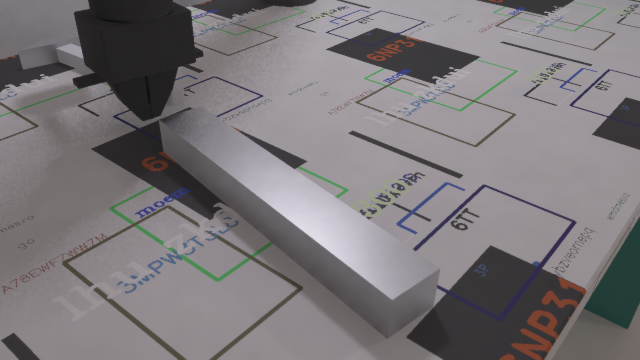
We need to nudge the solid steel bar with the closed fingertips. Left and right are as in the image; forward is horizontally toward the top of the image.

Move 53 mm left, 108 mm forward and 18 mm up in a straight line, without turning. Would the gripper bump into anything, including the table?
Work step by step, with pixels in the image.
Path of the gripper's tip: [149, 117] to [122, 55]
Height above the table: 10 mm to 28 mm
Nothing is in the way.
Answer: No.
